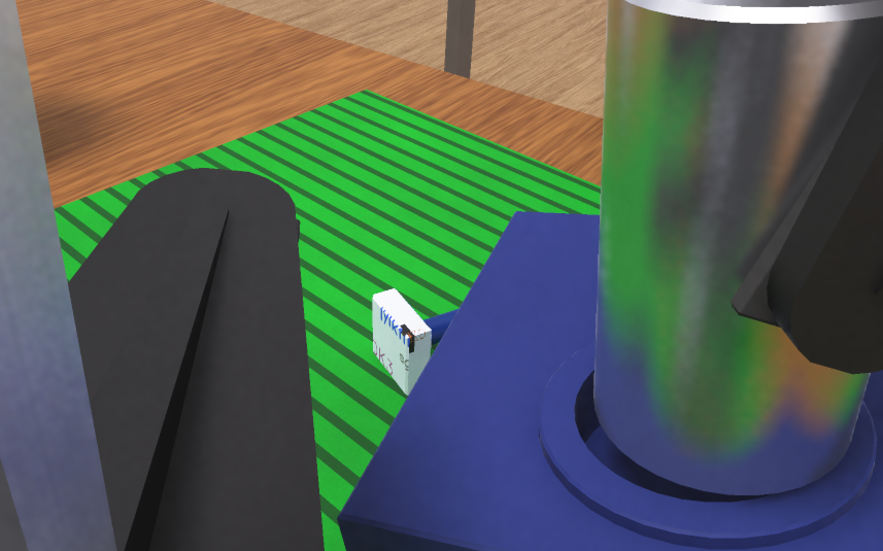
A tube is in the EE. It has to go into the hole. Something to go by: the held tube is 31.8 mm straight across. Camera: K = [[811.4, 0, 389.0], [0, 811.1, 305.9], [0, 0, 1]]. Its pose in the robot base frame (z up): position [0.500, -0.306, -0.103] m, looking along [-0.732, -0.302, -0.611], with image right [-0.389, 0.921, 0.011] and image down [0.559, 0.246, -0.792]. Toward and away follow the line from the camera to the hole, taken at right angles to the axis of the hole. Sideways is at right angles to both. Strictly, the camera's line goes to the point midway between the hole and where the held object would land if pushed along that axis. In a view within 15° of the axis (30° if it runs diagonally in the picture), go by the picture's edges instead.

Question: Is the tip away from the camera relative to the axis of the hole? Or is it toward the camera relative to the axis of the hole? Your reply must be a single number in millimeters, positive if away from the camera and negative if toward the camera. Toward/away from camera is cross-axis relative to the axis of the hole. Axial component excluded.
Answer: -0.7
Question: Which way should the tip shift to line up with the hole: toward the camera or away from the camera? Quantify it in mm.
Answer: away, 0.7 mm
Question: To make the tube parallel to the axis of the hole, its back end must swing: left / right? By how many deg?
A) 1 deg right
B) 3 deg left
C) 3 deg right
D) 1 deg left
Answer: B
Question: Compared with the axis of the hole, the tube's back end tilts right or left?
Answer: right
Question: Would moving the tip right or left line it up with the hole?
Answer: left
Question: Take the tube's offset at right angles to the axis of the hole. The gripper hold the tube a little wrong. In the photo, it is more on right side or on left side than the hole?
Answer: Right side
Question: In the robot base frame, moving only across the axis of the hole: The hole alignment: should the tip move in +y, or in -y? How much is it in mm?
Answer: -y, 2.4 mm
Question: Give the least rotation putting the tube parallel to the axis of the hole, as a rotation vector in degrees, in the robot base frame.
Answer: [3, -1, 0]
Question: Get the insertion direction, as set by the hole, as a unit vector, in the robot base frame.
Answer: [0.00, 0.19, -0.98]
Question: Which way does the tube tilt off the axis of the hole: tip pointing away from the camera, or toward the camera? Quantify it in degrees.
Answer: away, 1 deg
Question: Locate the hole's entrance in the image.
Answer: [696, 411]
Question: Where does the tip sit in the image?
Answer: [716, 403]
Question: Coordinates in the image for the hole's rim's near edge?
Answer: [689, 500]
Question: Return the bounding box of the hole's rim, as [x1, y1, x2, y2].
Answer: [574, 340, 830, 501]
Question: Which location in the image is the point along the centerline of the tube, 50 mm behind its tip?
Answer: [774, 22]
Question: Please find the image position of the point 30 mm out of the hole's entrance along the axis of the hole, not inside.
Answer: [708, 217]
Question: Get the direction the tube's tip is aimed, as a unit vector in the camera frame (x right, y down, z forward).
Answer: [0.12, 0.81, 0.57]
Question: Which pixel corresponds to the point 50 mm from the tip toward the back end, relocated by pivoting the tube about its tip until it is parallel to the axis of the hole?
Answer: [746, 21]
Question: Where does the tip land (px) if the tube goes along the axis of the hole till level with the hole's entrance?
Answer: [715, 417]
